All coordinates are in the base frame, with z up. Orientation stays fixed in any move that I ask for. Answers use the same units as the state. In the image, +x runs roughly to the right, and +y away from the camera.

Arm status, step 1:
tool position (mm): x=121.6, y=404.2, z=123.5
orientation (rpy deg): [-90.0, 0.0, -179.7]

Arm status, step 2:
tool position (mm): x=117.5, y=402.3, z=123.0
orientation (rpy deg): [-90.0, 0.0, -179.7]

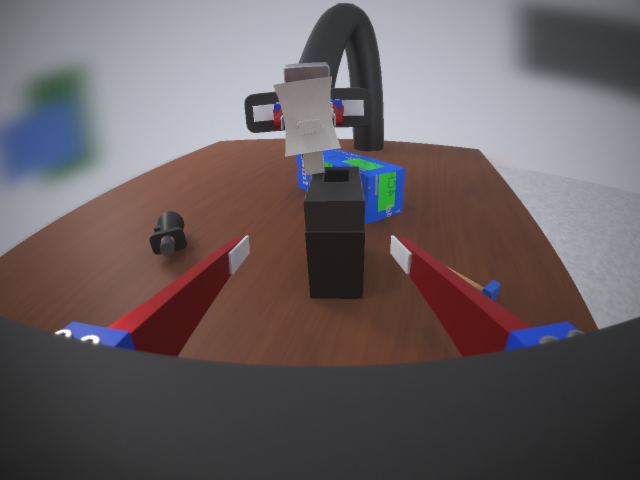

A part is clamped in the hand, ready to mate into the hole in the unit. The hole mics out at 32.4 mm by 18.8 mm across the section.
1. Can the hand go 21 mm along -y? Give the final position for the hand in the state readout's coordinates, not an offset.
x=117.5, y=381.3, z=123.0
